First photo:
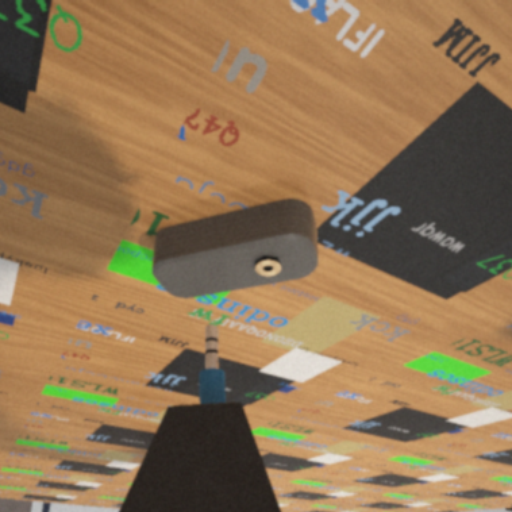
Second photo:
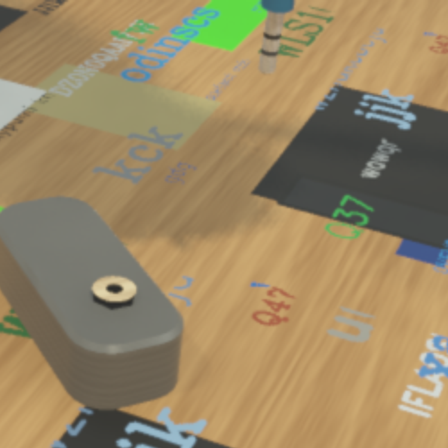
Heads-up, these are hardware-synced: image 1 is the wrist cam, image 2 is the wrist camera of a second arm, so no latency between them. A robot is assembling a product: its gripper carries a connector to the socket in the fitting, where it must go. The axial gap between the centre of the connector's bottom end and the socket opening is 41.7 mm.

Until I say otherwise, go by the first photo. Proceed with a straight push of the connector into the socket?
No. Swing the connector's rear end 3 deg left, pivoting on its leading end. Shift the connector 17 mm right and 31 mm away from the camera. Then push it straight in.
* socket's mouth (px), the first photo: [268, 268]
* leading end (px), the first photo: [211, 326]
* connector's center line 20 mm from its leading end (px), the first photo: [212, 394]
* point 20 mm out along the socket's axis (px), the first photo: [268, 316]
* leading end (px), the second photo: [266, 71]
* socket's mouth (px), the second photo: [114, 288]
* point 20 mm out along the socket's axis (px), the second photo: [119, 207]
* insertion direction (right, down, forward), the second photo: [-0.06, 0.75, 0.66]
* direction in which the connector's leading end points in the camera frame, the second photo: [-0.07, 0.71, 0.70]
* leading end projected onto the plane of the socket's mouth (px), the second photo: [241, 244]
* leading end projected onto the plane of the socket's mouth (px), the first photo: [217, 204]
